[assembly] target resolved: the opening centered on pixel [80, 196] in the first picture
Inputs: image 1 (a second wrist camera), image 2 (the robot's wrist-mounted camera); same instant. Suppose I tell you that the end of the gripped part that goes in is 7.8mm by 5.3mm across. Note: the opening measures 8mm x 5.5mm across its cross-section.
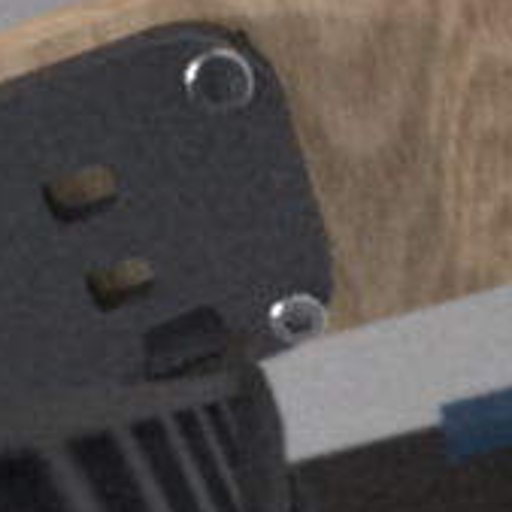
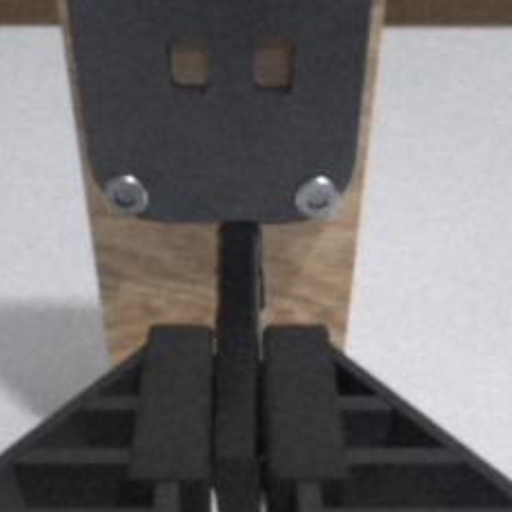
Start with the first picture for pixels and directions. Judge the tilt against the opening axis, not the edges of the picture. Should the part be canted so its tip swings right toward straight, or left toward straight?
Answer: Right
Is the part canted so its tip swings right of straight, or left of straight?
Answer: Left
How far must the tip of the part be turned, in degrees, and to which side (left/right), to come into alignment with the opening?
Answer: 6 degrees, right
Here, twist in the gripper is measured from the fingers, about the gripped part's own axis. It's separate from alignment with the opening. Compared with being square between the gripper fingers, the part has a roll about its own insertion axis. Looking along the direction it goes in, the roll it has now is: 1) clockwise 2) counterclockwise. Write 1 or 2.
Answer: 2
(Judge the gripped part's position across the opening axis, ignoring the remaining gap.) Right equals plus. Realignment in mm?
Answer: -11.8 mm
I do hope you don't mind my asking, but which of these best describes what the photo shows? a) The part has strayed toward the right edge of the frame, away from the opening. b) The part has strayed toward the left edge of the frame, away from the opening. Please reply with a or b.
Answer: a
